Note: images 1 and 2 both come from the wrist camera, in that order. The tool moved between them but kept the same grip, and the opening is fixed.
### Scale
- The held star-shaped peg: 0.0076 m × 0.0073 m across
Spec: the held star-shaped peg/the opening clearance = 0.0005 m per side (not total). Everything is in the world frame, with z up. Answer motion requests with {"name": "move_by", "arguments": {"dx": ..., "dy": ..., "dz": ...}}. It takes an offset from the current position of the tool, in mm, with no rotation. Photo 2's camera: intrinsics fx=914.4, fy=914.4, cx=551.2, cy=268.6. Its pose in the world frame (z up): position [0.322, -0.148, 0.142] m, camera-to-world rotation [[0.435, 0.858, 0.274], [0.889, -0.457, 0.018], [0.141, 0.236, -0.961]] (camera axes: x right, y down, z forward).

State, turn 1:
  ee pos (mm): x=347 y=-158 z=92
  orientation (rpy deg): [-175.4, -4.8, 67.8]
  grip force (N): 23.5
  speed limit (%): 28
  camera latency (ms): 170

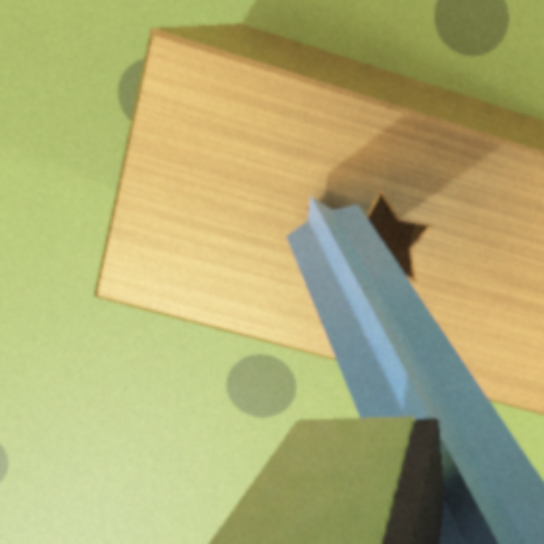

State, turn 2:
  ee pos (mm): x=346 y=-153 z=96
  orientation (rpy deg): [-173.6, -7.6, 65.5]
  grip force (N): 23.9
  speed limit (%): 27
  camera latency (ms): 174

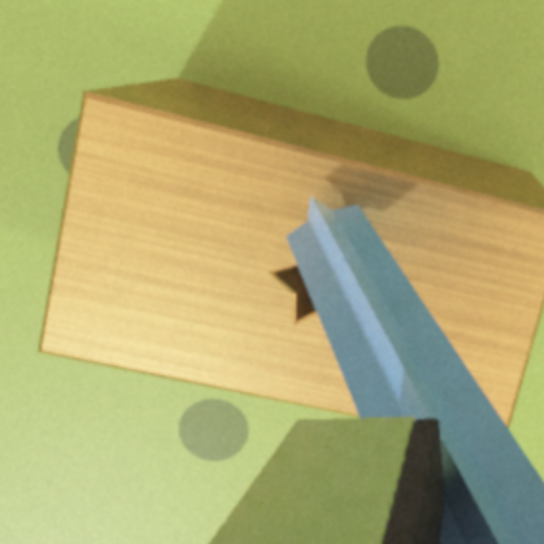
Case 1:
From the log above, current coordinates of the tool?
x=346 y=-153 z=96
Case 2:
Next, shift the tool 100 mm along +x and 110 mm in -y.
{"name": "move_by", "arguments": {"dx": 100, "dy": -110, "dz": 0}}
